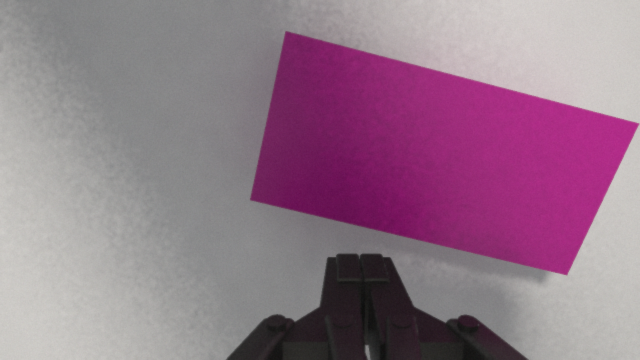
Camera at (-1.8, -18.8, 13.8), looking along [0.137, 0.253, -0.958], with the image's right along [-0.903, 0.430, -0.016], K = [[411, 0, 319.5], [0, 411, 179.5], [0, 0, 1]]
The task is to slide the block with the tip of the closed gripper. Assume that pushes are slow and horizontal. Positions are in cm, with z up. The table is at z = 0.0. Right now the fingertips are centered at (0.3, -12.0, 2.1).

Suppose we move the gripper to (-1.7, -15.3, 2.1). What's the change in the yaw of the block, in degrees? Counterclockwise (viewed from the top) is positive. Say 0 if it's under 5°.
-24

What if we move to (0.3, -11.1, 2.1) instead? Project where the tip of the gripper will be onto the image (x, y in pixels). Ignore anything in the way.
(368, 305)

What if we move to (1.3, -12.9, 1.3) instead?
(317, 260)

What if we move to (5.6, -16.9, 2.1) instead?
(137, 220)

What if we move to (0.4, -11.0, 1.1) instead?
(364, 291)
